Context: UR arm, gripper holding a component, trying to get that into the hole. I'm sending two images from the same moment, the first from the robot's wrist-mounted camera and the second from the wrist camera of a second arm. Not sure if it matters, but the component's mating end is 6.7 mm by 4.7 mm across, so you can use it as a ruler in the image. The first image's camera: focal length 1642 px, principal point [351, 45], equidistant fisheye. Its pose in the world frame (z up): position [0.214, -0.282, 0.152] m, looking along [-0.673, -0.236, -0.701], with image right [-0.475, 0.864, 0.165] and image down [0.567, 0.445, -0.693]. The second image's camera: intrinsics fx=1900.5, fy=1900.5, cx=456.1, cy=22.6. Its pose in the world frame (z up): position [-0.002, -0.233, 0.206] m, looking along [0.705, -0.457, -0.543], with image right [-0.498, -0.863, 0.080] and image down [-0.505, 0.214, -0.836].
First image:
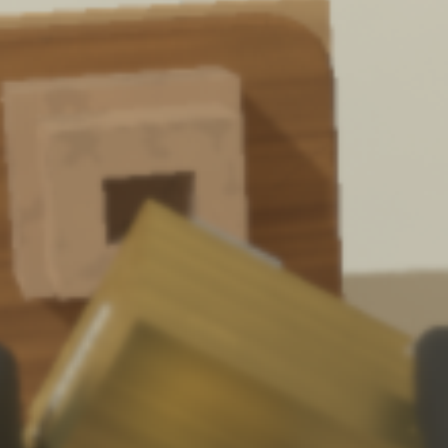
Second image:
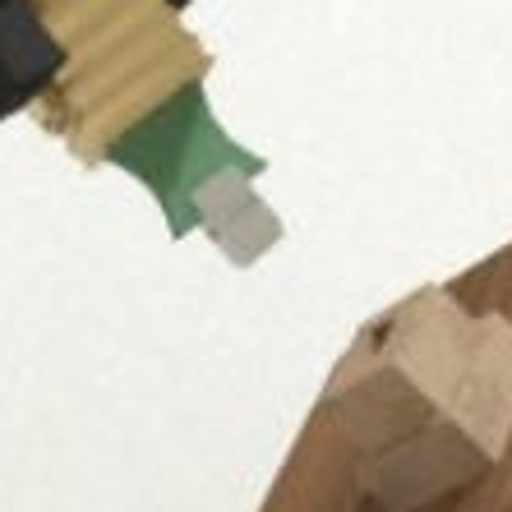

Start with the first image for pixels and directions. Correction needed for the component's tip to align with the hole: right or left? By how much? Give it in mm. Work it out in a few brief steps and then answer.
Tip at [221, 261], hole at [150, 208]
Gap along the axis ≈ 17.2 mm
Pushed straight in, it lands at [173, 212]
Its miss has a component of 22.6 px right
Scale that way ≈ 12.48 px/mm
Offset = 22.6 / 12.48 = 1.8 mm
Answer: Left, 1.8 mm
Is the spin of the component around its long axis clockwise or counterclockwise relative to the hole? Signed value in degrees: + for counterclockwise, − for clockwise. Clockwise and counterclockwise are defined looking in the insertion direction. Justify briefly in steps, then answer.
Across its tip, its midline runs from [188, 243] to [255, 278]
Matched to the hole, that would run from [183, 262] to [259, 259]
So it's rolled about 31° clockwise
Answer: -31
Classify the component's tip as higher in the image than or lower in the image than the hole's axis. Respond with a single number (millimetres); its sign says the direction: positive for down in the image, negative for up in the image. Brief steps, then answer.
Tip at [221, 261], hole at [150, 208]
Gap along the axis ≈ 17.2 mm
Pushed straight in, it lands at [173, 212]
Its miss has a component of 5.5 px down in the image
Scale that way ≈ 12.43 px/mm
Offset = 5.5 / 12.43 = 0.4 mm
Answer: 0.4
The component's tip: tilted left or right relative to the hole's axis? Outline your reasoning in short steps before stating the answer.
Tip at [221, 261]
20 mm back along its center line: [219, 373]
If it were straight, that would be at [299, 338]
The difference has a component of 77.7 px left
At about 16.98 px/mm, that's 77.7 / 16.98 = 4.6 mm
Its rear end leans asin(4.6 / 20) = 13° that way, so its tip points right
Answer: Right
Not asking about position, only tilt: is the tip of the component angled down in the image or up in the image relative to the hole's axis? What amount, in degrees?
Up, 5°
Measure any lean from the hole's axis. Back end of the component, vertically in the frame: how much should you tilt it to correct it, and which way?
5°, up
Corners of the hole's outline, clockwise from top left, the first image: [101, 178], [195, 170], [198, 237], [106, 245]
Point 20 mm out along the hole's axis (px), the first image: [204, 265]
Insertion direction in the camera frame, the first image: [-0.30, -0.10, 0.95]
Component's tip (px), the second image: [265, 253]
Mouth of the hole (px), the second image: [374, 341]
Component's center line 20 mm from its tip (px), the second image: [155, 122]
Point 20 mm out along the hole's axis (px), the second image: [257, 226]
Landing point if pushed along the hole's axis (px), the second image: [366, 353]
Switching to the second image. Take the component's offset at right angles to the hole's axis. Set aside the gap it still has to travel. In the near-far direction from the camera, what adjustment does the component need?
Move it farther from the camera.
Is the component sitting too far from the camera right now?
No
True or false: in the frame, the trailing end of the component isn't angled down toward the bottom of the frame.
True
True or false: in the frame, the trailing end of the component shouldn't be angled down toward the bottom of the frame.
False
